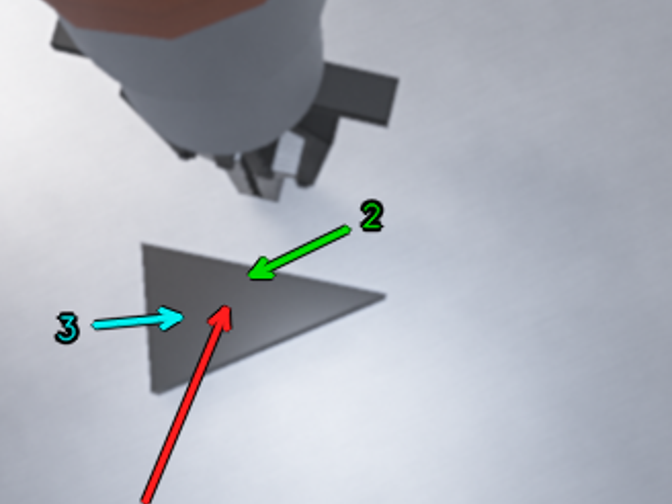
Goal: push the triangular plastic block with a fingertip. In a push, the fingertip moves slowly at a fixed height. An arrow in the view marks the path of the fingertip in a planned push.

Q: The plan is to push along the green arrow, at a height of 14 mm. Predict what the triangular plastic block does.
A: It slides along with almost no turn.
